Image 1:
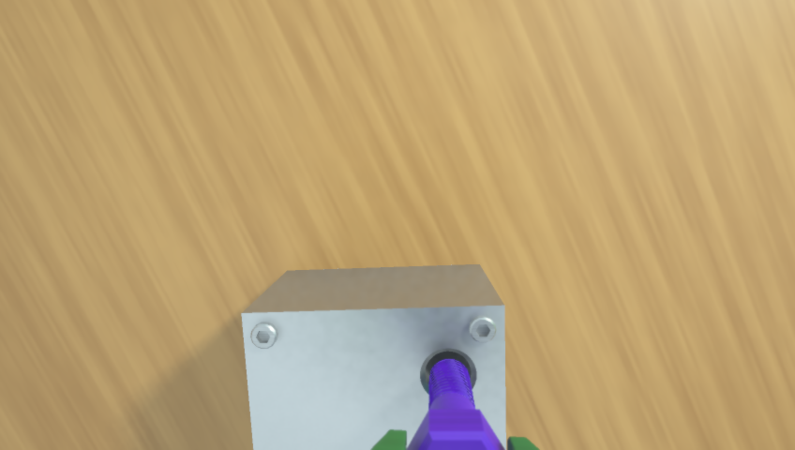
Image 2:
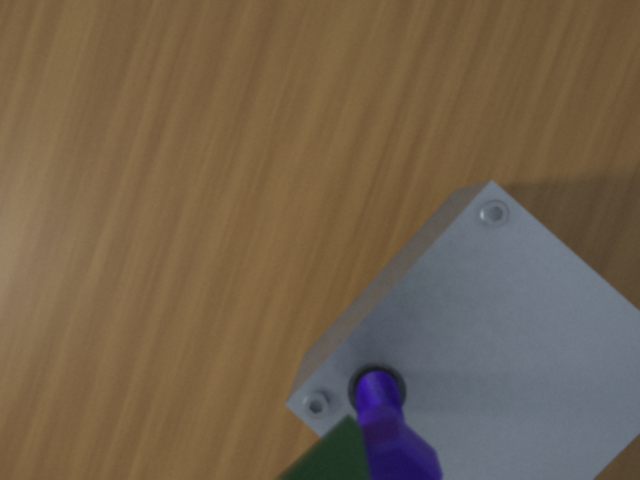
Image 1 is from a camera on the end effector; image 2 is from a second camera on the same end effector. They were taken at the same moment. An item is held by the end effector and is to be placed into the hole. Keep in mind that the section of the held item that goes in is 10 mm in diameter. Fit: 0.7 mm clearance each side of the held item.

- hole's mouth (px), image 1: (448, 375)
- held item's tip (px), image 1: (449, 377)
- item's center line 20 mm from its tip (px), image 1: (452, 417)
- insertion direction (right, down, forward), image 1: [0.03, -0.14, 0.99]
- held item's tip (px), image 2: (377, 390)
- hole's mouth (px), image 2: (376, 391)
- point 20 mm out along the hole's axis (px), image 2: (381, 426)
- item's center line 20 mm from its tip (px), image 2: (381, 430)
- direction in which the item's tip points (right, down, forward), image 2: [0.07, -0.10, 0.99]
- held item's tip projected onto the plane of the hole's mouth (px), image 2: (377, 390)
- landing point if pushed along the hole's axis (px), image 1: (449, 376)

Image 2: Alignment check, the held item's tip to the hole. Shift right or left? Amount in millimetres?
0.1 mm left

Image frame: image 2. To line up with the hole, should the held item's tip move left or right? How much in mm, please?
0.1 mm left

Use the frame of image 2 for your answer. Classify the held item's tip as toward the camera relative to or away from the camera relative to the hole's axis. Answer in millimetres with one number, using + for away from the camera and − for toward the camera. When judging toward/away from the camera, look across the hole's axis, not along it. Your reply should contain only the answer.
-0.4

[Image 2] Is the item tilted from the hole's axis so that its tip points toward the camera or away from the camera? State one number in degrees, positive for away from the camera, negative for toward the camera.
-3

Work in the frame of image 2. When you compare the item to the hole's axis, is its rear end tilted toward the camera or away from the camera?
away

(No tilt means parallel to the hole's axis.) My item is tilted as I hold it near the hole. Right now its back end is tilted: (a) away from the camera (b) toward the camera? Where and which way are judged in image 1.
b

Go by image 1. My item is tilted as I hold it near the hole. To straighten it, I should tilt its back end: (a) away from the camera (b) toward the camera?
a
